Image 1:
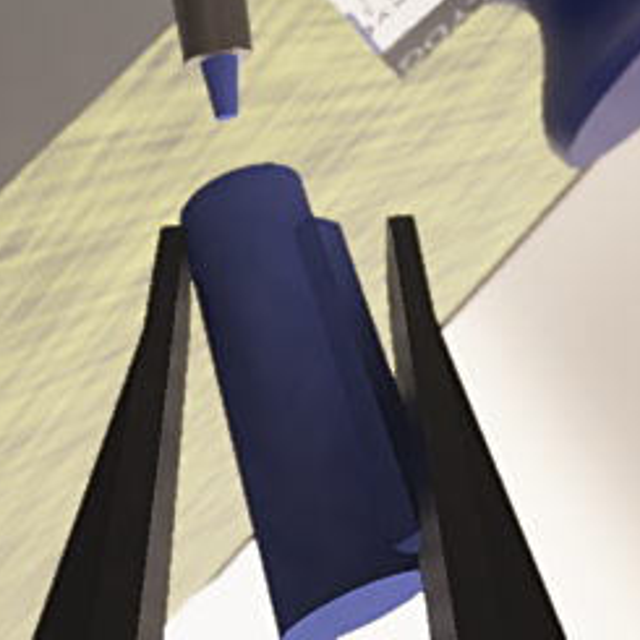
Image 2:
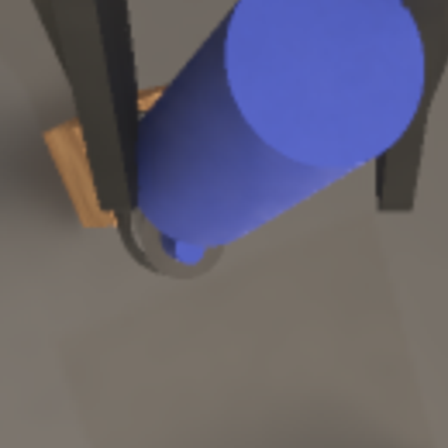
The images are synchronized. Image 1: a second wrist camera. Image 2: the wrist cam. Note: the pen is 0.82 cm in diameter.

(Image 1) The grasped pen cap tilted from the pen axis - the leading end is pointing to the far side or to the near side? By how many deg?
far side, 18°

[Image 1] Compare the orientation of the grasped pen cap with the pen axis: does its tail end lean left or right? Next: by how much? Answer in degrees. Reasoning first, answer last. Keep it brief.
Leading end at (240, 198)
30 mm back along its center line: (349, 581)
If it were straight, that would be at (298, 606)
The difference has a component of 51.9 px right
At about 13.45 px/mm, that's 51.9 / 13.45 = 3.9 mm
Its tail end leans asin(3.9 / 30) = 7° that way, so its leading end points left
So: right, 7°

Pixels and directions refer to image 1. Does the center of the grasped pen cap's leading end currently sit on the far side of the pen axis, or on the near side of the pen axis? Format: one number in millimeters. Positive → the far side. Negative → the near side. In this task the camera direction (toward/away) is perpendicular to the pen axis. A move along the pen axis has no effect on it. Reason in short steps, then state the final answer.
Leading end at (240, 198), pen at (227, 117)
Gap along the axis ≈ 9.1 mm
Pushed straight on, it lands at (225, 98)
Its miss has a component of 18.4 px to the near side
Scale that way ≈ 2.37 px/mm
Offset = 18.4 / 2.37 = 7.8 mm
So: -7.8
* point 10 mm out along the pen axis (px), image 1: (242, 222)
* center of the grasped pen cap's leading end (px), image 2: (202, 169)
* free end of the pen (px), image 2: (189, 249)
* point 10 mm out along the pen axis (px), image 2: (201, 272)
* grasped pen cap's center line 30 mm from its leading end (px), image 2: (317, 70)
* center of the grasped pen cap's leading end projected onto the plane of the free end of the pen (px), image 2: (190, 154)

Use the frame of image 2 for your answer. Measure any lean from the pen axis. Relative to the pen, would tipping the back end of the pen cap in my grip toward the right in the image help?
No
